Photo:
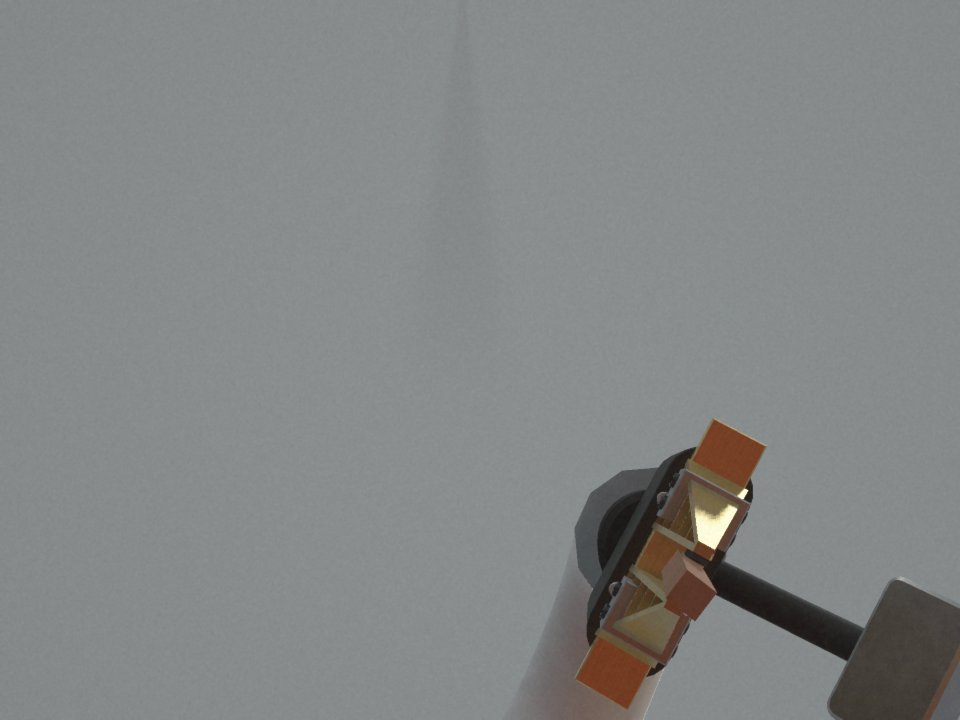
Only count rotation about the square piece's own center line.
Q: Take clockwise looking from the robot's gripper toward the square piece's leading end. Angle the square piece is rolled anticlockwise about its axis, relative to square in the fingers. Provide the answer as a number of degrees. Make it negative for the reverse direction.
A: 9

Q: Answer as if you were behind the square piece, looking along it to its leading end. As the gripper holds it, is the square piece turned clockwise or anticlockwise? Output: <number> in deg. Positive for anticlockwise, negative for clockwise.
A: 9
